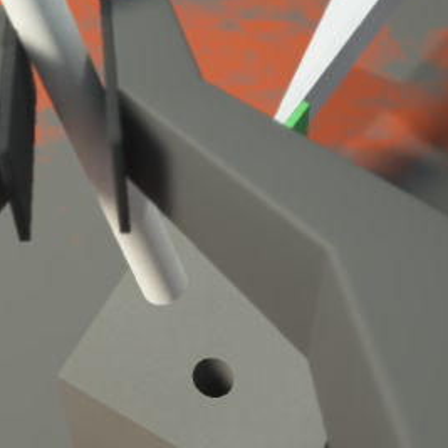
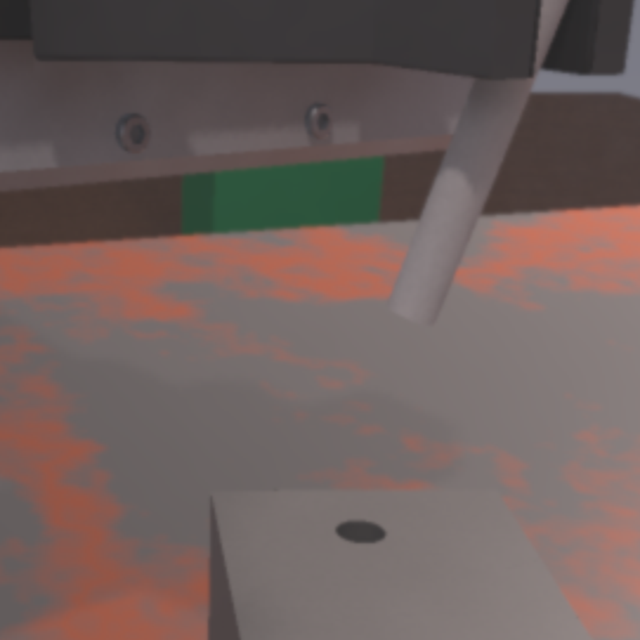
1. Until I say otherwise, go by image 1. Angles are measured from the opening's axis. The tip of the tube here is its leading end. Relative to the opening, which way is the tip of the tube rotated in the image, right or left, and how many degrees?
Right, 16 degrees
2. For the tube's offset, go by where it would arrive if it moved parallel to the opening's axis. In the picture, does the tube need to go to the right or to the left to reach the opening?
It needs to go to the right.
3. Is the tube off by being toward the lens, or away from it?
Toward the lens, 2.2 mm.
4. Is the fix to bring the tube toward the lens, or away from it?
Away from the lens, 2.2 mm.
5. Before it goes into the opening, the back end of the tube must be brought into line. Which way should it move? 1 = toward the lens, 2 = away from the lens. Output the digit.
1
